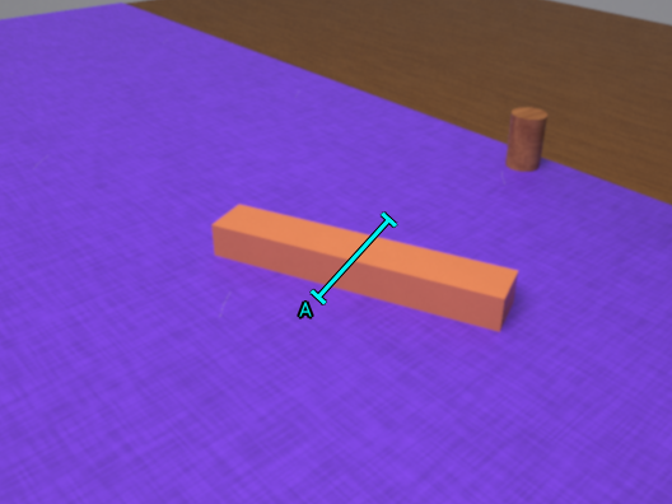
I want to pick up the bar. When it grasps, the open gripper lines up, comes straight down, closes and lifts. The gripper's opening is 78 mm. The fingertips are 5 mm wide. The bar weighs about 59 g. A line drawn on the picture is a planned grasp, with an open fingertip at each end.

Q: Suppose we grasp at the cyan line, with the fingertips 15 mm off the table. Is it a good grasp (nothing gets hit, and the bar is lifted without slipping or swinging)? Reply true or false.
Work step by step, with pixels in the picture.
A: Open fingertips: (318, 297) and (388, 219)
Way in: clear.
The fingers overlap it by 3 mm from their tips.
Width at the pads: 24 mm
Once gripped, the pads press on it head-on.
Weight: about 59 g
Center of mass: (358, 262), 1 mm horizontally from the middle of where it's gripped
The pads can hold that.
Answer: true
